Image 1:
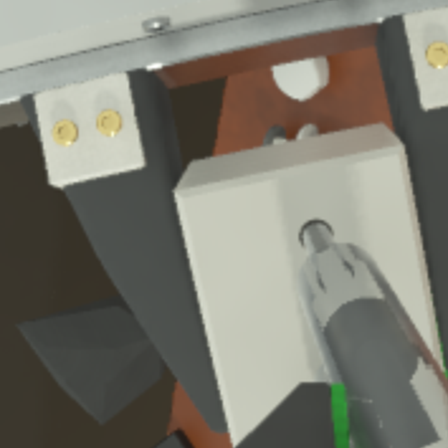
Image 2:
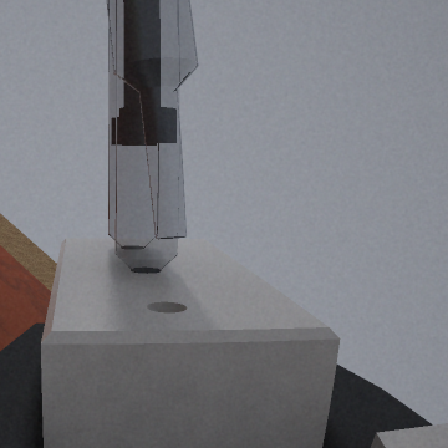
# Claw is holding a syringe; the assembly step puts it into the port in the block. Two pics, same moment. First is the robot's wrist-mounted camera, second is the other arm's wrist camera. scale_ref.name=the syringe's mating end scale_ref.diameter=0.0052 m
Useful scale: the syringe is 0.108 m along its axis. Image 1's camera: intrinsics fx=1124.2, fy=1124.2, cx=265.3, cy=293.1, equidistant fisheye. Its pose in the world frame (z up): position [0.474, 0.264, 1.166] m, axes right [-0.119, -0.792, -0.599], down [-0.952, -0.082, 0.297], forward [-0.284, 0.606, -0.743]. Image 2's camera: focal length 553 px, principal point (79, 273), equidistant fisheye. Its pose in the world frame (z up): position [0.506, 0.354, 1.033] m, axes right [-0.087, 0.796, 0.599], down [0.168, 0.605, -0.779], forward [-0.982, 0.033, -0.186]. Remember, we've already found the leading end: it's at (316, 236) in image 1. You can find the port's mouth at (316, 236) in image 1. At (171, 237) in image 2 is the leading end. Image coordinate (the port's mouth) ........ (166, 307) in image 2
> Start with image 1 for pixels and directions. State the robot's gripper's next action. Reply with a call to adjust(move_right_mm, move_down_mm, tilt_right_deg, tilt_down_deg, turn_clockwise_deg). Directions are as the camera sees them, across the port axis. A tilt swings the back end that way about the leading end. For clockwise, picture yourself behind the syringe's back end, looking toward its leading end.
adjust(0.3, 2.0, -6, -5, 0)
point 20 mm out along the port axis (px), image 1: (320, 263)
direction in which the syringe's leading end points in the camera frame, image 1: [-0.09, -0.33, 0.94]
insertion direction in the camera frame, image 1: [0.01, -0.25, 0.97]
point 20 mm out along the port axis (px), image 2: (170, 162)
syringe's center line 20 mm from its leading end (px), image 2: (158, 89)
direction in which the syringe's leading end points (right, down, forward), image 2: [0.08, 0.99, 0.11]
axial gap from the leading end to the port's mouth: 0.010 m
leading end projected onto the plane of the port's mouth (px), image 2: (168, 311)
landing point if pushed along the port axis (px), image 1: (314, 224)
